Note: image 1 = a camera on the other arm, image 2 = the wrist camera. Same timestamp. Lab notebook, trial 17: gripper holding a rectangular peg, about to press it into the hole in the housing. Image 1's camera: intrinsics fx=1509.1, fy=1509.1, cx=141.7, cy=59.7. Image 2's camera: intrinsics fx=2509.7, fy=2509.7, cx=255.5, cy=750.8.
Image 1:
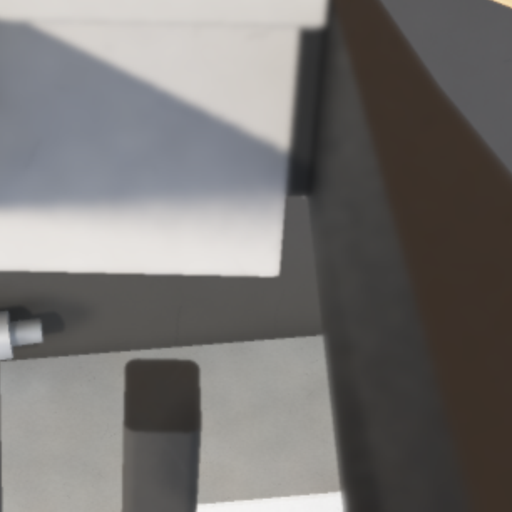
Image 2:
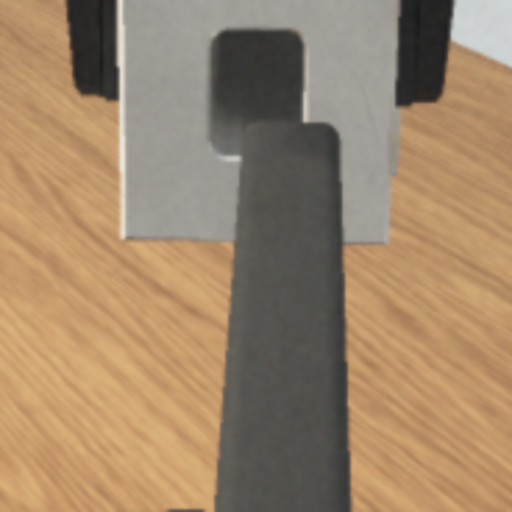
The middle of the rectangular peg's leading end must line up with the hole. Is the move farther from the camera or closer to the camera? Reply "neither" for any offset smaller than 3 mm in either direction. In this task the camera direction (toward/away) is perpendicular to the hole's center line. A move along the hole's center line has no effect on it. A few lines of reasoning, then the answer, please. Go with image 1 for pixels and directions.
Image 1: tip at (162, 394), hole at (136, 184)
Image 2: tip at (290, 188), hole at (257, 95)
Let g be the gap along the axis, d the offset away from image 1's camera, and s the offset to the right in image 1
s ≈ 2.8 mm
In image 1 it looks 19.0 mm out along the axis: 0.82 g - 0.57 d + 0.01 s = 19.0
In image 2 it looks 6.3 mm out along the axis: 0.29 g + 0.96 d - 0.06 s = 6.3
Solving: g = 23.0 mm, d = -0.2 mm
Answer: neither
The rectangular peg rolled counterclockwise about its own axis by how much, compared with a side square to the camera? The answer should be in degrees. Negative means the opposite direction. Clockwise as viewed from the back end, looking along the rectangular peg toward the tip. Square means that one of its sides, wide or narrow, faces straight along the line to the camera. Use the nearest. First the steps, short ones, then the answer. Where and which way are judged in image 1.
Across its tip, its midline runs from (124, 393) to (200, 395)
Square to the camera, that would run from (124, 393) to (200, 396)
So it's rolled about 2° clockwise
Answer: -2
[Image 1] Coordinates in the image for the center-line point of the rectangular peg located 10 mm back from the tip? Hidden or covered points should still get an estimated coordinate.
(159, 475)
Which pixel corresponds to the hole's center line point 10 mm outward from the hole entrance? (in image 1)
(134, 279)
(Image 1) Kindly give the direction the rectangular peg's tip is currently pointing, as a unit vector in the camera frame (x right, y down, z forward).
[0.02, -0.87, -0.50]
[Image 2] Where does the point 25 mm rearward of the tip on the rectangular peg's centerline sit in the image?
(287, 317)
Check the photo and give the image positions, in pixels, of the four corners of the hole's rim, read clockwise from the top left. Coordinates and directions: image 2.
(210, 30), (305, 31), (302, 158), (209, 157)
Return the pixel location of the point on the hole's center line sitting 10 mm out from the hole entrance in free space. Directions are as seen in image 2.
(254, 134)
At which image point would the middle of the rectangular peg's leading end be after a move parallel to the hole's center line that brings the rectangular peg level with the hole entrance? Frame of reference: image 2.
(292, 94)
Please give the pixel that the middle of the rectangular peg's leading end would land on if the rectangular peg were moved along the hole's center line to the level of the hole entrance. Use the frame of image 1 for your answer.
(169, 185)
